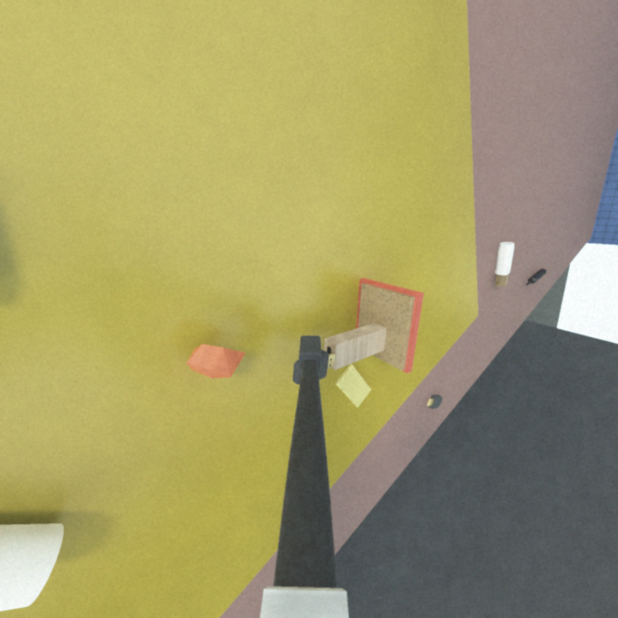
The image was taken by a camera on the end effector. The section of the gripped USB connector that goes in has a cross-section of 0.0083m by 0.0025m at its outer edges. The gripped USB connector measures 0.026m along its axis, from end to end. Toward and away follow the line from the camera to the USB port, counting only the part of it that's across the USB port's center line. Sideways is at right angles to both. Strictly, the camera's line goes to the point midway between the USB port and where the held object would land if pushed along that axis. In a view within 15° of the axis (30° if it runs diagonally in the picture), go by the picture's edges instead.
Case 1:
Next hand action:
Tilt the gripped USB connector's rear end 7° away from the camera, pivoting on its leading end. Twist it 2° counterclockwise, as seen from its rear end. Shift the gripped USB connector 3.6 mm up in the image and 2.5 mm away from the camera. Then push it straight in.
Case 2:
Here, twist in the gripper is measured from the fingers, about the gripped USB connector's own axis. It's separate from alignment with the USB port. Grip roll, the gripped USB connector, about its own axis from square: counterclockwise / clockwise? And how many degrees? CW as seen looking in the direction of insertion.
Unclear from this view: somewhere between 19° clockwise and 9° counterclockwise. I'd look again from closer, or from another side.
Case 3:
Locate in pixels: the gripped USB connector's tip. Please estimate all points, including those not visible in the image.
[333, 360]
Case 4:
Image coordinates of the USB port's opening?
[329, 354]
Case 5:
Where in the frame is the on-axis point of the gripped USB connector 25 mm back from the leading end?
[298, 372]
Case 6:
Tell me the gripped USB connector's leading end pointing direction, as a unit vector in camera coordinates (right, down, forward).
[0.75, -0.13, 0.65]
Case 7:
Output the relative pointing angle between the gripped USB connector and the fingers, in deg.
49°
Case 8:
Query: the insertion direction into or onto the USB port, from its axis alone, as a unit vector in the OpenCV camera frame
[0.81, -0.18, 0.55]
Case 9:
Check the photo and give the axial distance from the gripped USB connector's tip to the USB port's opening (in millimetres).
0.5 mm
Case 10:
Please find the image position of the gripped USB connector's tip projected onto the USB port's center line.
[328, 354]
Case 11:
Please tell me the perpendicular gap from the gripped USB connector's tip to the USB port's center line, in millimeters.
4.4 mm
